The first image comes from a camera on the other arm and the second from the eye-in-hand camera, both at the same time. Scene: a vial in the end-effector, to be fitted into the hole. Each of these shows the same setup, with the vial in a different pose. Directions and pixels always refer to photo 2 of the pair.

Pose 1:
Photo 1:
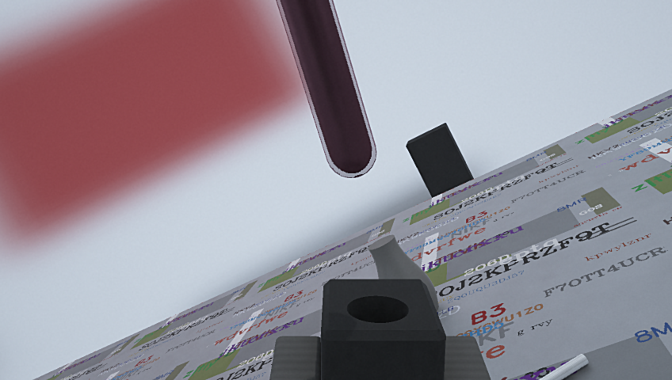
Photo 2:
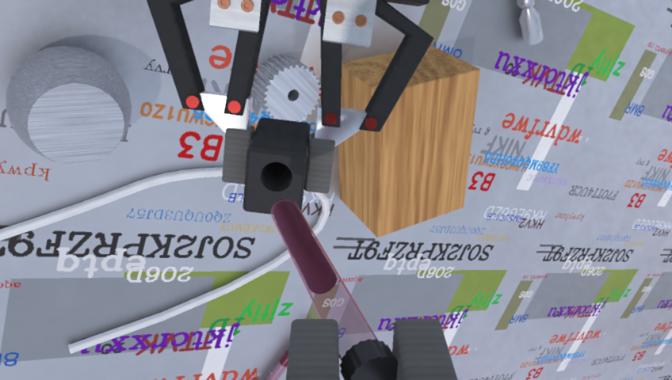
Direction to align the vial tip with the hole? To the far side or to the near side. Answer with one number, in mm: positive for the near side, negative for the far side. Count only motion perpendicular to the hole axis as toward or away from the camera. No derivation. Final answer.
-1
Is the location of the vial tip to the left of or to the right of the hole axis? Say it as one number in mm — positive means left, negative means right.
-4
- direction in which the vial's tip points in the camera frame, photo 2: [-0.31, -0.39, 0.87]
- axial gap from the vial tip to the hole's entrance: 25 mm

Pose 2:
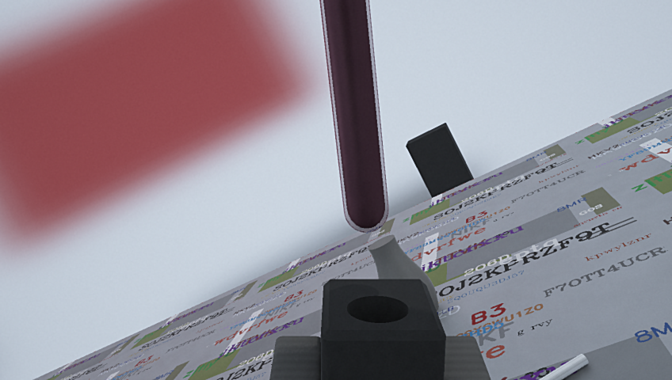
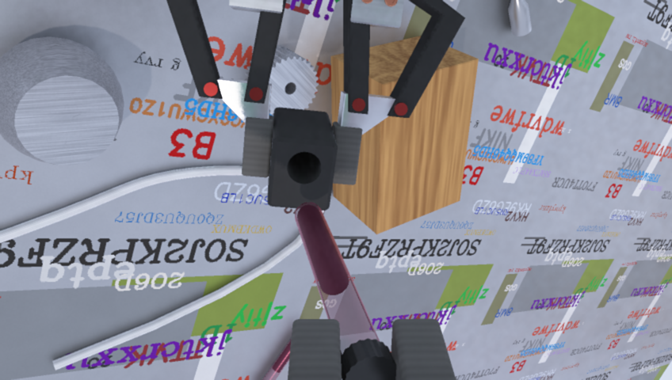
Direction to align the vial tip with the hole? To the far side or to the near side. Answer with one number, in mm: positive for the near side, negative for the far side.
10
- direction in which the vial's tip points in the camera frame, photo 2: [-0.20, -0.37, 0.90]
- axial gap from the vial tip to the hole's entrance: 12 mm

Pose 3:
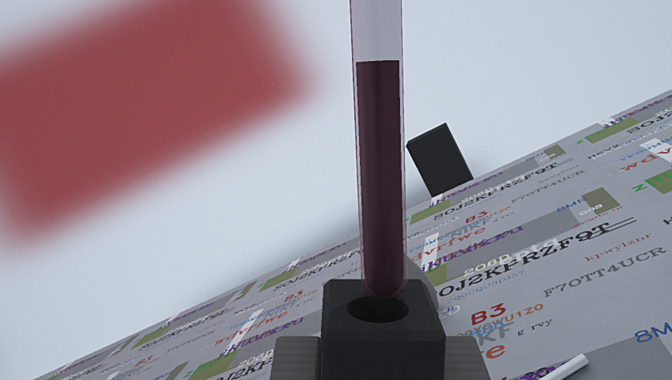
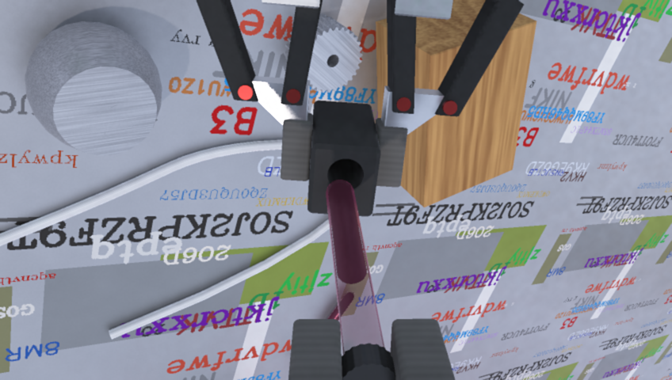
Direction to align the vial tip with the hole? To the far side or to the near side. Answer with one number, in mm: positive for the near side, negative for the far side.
4
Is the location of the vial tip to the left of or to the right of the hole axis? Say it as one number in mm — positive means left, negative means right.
2
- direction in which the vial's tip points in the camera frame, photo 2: [-0.07, -0.48, 0.87]
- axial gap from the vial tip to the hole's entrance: 0 mm
